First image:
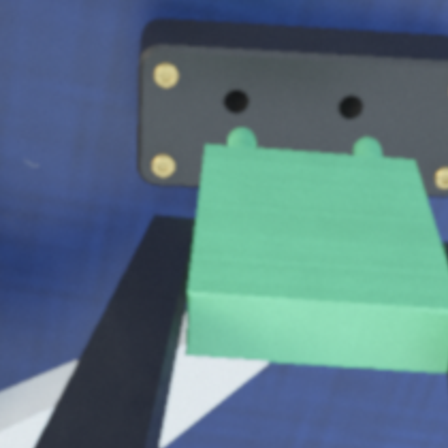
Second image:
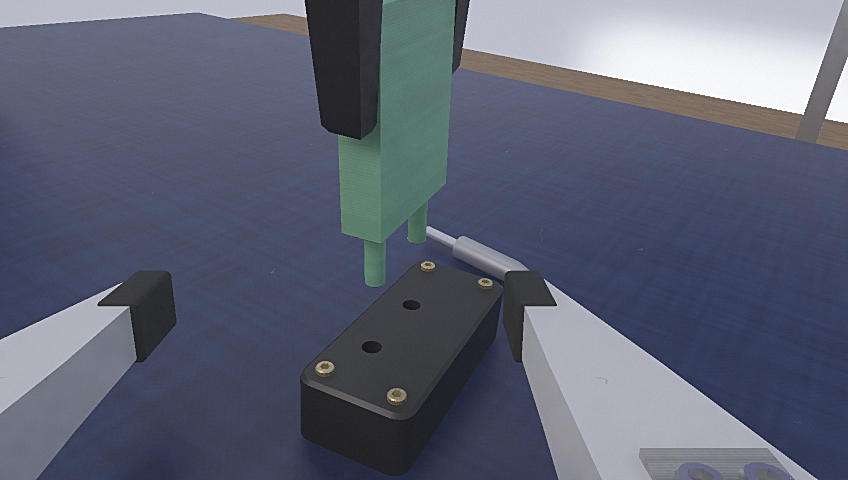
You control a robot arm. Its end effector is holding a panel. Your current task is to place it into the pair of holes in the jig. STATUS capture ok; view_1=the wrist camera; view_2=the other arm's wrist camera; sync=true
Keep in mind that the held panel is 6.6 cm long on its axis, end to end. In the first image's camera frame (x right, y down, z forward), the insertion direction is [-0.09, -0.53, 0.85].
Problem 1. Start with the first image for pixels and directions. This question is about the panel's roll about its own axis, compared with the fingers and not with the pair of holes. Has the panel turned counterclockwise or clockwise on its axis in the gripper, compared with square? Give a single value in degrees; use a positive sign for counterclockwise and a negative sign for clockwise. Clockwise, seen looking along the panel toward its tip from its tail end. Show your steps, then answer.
Across its tip, its midline runs from (228, 138) to (379, 150)
Square in the fingers, that would run from (228, 138) to (379, 150)
So it's rolled about 0°
Answer: 0
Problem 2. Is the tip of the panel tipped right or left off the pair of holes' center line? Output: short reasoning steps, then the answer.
Tip at (304, 144)
50 mm back along its center line: (316, 276)
If it were straight, that would be at (340, 284)
The difference has a component of 21.1 px left
At about 6.89 px/mm, that's 21.1 / 6.89 = 3.1 mm
Its tail end leans asin(3.1 / 50) = 4° that way, so its tip points right
Answer: Right
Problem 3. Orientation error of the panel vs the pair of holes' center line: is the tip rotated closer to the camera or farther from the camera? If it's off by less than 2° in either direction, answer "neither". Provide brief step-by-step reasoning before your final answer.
If it were straight, the panel would be seen about 25° from end-on
It's seen about 22° from end-on
Its tail end leans 25 - 22 = 3° closer to the camera, so its tip points farther from the camera
Answer: Farther
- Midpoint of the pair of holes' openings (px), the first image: (293, 104)
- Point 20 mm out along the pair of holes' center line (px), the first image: (304, 145)
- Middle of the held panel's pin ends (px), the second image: (397, 260)
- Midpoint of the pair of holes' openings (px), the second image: (392, 324)
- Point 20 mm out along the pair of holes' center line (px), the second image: (397, 260)
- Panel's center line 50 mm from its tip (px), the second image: (399, 66)
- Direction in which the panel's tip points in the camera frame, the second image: [-0.03, 0.87, 0.50]
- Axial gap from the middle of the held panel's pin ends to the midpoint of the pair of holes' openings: 19.8 mm
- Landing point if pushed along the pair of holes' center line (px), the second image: (392, 324)
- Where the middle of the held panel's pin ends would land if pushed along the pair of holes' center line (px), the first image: (294, 104)
